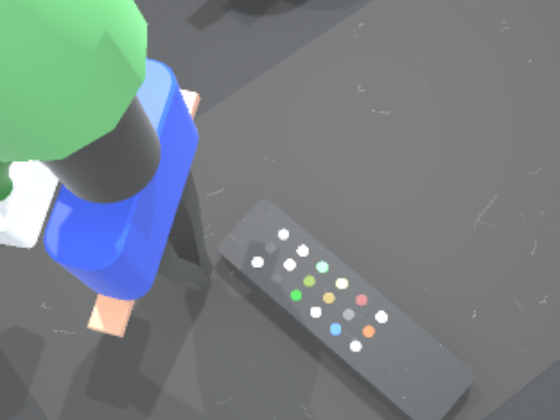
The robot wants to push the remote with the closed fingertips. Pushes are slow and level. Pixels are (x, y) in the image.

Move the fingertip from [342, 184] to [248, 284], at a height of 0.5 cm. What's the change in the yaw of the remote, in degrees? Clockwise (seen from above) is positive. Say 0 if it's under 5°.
-31
